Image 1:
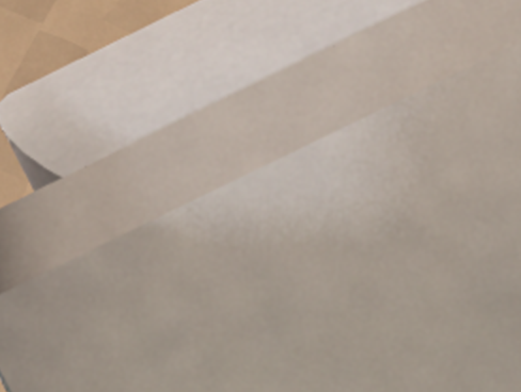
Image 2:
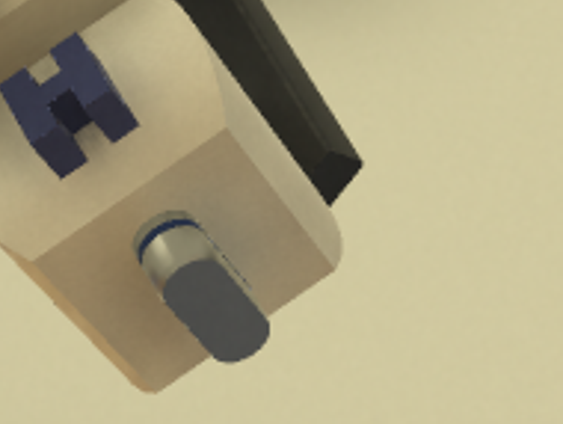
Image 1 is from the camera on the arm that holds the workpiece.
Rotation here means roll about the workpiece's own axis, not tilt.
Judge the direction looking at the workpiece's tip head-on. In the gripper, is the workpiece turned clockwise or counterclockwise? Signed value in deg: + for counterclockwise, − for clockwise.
-25
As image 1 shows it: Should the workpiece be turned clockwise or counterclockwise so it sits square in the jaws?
clockwise
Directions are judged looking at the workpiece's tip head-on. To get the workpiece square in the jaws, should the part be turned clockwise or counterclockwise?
counterclockwise
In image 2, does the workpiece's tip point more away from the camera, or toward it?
toward
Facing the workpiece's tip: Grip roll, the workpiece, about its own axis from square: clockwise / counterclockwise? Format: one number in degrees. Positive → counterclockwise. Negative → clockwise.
-25
